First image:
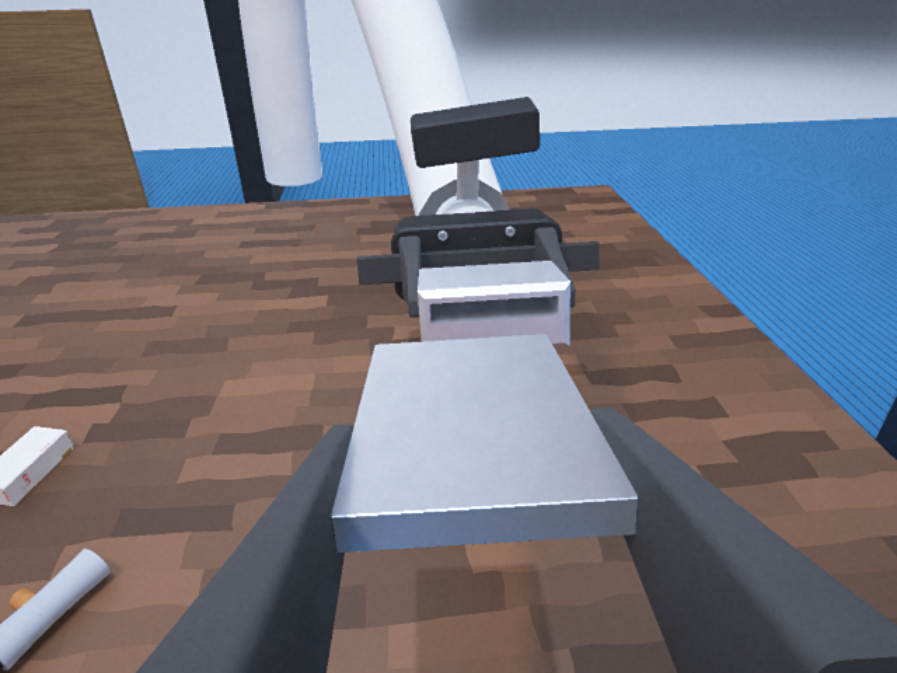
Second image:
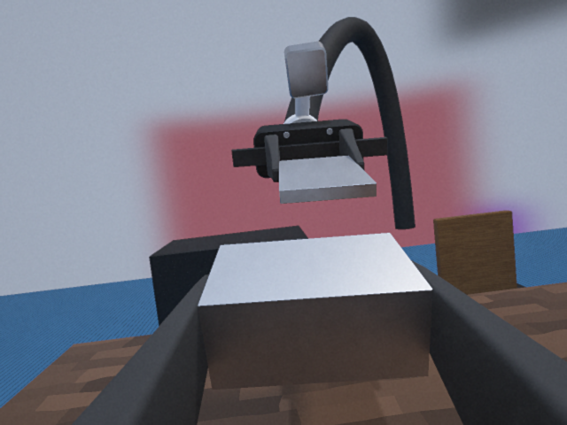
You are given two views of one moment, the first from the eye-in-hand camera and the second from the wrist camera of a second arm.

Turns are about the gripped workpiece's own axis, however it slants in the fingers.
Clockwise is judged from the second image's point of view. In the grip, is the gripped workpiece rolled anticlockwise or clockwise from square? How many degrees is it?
0°
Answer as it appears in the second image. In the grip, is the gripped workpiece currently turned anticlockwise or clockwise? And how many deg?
0°
